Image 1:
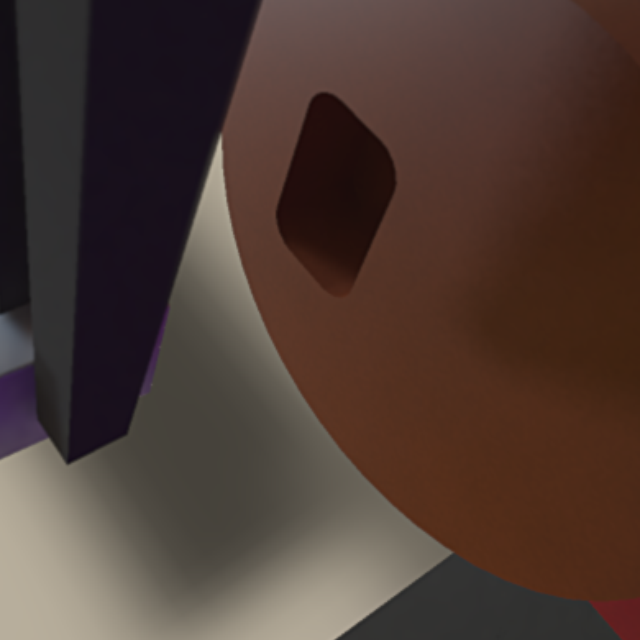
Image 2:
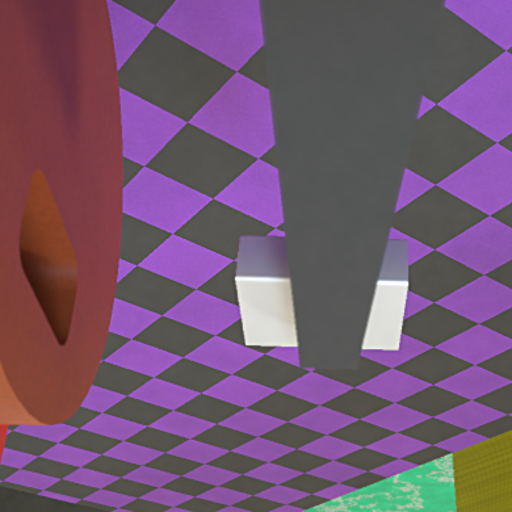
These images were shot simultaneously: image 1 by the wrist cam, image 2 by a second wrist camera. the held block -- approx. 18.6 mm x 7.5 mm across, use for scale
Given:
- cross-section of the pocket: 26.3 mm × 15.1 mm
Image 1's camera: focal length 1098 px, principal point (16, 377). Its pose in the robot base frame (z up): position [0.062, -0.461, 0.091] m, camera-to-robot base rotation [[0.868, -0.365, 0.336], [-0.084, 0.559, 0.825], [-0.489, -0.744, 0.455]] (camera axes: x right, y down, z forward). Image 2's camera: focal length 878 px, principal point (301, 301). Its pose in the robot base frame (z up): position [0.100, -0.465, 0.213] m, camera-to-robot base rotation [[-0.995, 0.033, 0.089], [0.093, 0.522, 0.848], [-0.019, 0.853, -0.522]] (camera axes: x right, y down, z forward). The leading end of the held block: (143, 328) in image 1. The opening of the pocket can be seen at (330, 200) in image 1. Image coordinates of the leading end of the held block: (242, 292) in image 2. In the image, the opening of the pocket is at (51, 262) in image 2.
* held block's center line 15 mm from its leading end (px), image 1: (30, 377)
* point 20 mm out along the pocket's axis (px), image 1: (188, 267)
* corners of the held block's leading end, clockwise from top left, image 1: (135, 256), (171, 305), (149, 394), (119, 349)
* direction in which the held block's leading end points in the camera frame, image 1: [0.89, -0.38, 0.26]
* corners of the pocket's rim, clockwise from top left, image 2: (36, 155), (80, 269), (64, 357), (14, 252)
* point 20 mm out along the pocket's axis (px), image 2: (198, 264)
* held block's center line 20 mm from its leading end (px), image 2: (382, 296)
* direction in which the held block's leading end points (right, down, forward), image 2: [-1.00, -0.03, 0.04]
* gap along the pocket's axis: 25.5 mm
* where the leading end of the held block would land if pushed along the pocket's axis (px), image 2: (65, 289)
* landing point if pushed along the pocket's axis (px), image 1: (317, 244)

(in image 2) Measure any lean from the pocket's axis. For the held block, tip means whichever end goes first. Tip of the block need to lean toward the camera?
Yes

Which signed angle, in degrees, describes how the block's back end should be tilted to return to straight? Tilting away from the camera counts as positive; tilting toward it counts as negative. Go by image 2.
+2°

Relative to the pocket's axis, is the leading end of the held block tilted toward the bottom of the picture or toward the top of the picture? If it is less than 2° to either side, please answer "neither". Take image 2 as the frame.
neither

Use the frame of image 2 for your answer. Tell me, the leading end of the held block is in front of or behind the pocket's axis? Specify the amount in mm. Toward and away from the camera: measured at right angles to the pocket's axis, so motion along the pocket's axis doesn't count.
behind, 6.8 mm

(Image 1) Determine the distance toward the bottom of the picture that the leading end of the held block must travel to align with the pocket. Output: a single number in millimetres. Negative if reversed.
-4.2

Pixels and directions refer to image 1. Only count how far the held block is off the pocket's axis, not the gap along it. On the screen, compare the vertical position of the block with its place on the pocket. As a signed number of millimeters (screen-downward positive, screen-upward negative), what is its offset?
+4.2 mm
